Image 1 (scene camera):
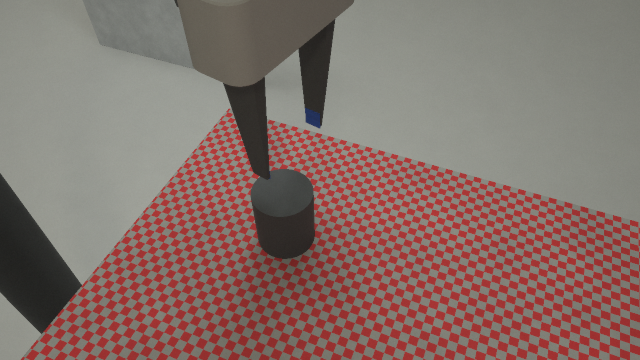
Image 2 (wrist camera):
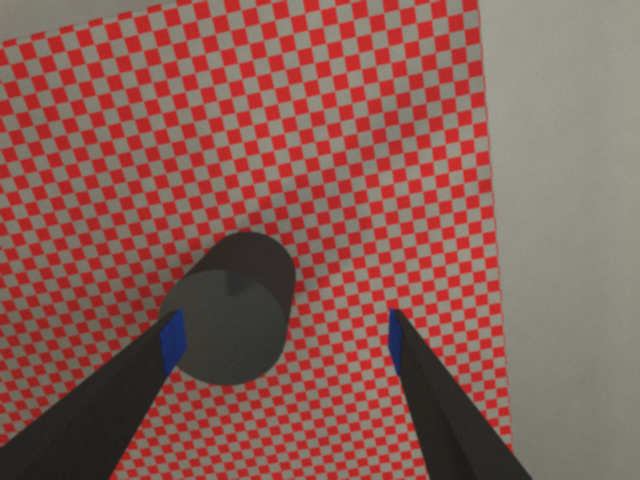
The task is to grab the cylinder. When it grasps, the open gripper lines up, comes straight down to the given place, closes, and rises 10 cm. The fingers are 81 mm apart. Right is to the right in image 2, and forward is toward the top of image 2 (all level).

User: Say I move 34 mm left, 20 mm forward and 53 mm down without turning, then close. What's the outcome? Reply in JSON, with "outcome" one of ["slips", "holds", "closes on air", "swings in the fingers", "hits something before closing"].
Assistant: {"outcome": "slips"}

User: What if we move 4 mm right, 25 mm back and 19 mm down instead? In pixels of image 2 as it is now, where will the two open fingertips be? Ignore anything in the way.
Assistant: [212, 356] and [387, 355]

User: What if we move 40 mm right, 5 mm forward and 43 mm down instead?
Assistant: [292, 277] and [452, 276]

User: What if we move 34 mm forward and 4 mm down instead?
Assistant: [179, 242] and [391, 241]

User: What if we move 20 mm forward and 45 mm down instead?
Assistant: [212, 248] and [374, 247]
